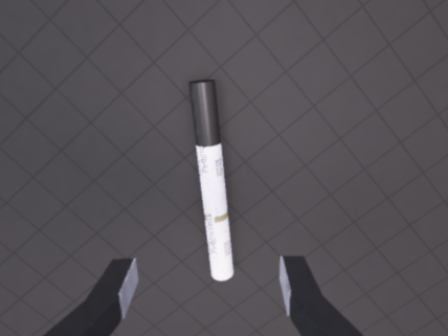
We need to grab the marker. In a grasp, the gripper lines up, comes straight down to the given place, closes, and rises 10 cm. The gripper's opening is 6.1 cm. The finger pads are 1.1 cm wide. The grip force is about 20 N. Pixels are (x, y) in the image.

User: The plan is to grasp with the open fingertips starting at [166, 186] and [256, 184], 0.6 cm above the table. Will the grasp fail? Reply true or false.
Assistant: false
